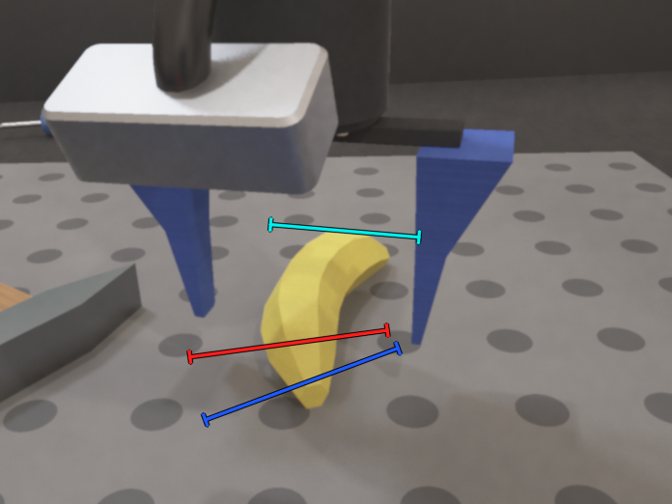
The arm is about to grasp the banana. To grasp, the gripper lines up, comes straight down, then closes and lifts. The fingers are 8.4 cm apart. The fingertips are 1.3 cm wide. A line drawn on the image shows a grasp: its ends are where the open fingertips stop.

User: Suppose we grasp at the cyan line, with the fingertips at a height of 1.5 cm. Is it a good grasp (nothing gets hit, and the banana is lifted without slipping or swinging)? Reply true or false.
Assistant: false
